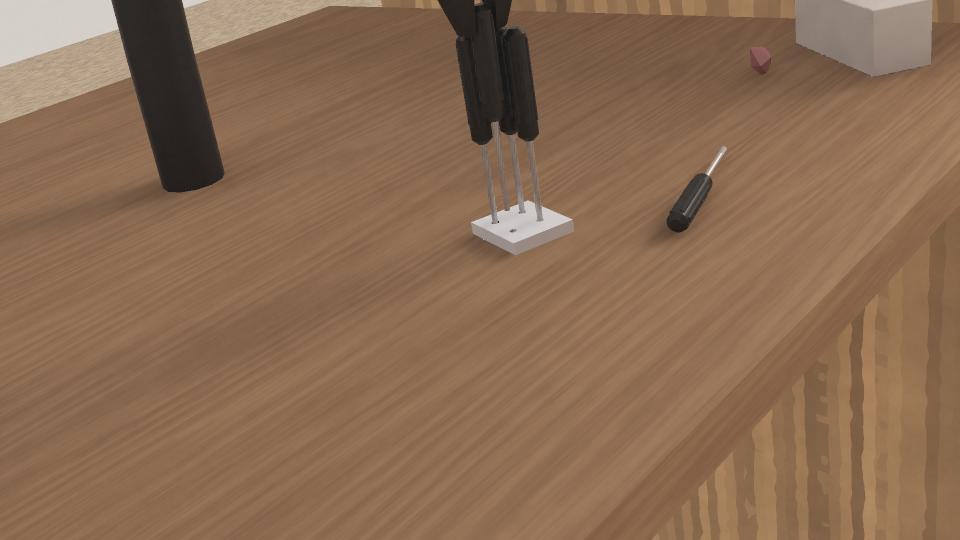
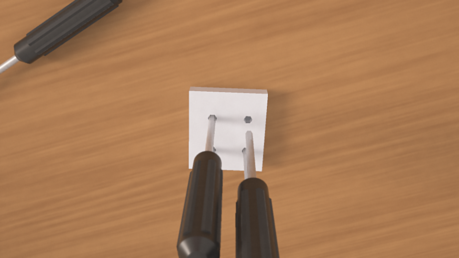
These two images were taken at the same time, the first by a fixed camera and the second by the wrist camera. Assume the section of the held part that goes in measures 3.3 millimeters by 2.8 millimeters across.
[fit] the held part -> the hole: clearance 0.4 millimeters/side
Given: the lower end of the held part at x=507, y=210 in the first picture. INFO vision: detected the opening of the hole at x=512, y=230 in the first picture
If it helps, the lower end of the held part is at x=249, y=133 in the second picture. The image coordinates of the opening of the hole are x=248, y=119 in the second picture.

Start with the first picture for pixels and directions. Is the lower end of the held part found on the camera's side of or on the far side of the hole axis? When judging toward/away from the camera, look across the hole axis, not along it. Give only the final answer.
far side
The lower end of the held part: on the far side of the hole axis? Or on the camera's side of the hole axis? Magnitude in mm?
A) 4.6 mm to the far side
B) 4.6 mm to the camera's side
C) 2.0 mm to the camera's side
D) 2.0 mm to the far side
D
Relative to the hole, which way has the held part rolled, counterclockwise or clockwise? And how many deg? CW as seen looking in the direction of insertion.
Unclear from this view: probably between 17° clockwise and 18° counterclockwise. I'd look again from closer, or from another side.
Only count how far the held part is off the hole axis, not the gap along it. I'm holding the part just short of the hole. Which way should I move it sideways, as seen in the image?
Right.
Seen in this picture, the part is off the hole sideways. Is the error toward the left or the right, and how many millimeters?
Toward the left, 1.3 mm
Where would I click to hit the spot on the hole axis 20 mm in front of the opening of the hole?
x=507, y=193
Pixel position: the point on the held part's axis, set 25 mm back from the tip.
x=500, y=163
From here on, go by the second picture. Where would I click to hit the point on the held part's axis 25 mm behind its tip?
x=250, y=158
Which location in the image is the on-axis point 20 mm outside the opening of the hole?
x=249, y=137
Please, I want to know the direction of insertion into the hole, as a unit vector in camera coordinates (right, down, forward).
[0.00, -0.39, 0.92]
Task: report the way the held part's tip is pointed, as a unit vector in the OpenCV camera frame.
[0.01, -0.39, 0.92]
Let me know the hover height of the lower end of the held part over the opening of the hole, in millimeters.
10.5
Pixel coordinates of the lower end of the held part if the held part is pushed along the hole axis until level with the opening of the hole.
x=248, y=124
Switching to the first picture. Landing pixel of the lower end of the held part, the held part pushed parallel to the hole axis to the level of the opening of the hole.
x=510, y=229
